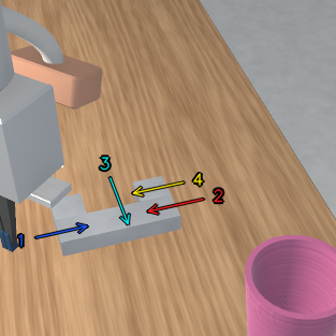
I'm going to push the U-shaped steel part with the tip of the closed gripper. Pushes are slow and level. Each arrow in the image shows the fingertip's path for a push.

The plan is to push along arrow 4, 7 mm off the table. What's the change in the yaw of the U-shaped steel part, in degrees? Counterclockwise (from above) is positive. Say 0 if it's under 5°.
17
